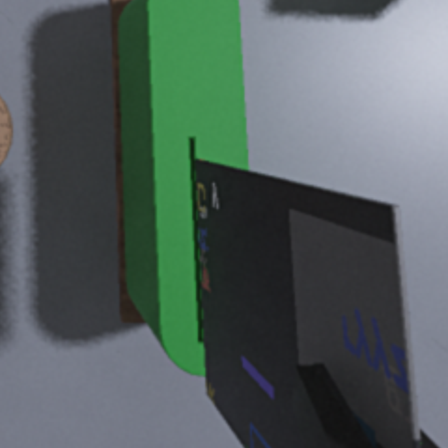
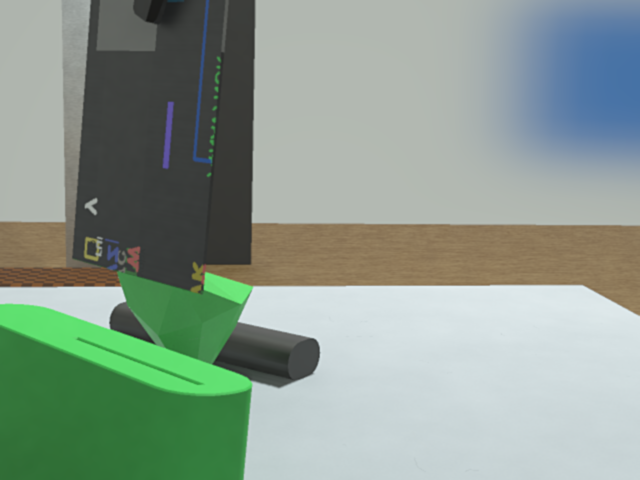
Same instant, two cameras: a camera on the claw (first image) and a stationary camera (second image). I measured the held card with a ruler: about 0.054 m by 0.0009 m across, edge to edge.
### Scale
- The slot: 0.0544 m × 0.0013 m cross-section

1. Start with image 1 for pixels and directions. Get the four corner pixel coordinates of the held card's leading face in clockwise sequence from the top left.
x=195, y=164, x=198, y=164, x=209, y=386, x=205, y=386
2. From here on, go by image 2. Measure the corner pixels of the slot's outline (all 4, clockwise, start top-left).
x=75, y=338, x=79, y=338, x=199, y=382, x=195, y=383
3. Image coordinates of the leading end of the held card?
x=132, y=275
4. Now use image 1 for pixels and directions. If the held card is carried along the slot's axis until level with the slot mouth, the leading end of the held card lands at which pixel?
x=178, y=253
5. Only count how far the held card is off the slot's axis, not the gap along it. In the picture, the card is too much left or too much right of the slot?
Too much left
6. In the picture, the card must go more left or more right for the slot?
More right
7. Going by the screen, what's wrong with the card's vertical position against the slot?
It's low
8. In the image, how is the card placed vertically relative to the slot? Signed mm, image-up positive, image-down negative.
-4.0 mm
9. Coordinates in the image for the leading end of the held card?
x=202, y=272
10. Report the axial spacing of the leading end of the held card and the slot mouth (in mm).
22.8
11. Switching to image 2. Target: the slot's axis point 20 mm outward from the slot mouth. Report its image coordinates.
x=139, y=282
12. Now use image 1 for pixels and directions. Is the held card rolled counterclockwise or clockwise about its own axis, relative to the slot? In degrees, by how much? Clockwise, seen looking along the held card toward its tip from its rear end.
0°
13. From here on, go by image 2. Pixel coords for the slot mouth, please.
x=133, y=359
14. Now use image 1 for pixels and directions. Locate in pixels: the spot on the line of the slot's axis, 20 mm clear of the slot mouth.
x=218, y=253
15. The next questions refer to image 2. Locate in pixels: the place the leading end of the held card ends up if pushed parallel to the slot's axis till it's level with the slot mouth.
x=125, y=364
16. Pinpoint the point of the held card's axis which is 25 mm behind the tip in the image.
x=140, y=175
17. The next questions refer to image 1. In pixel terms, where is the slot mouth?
x=196, y=238
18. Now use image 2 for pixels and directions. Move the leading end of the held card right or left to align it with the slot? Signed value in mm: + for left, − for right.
-1.7
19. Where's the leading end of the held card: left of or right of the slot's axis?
Left
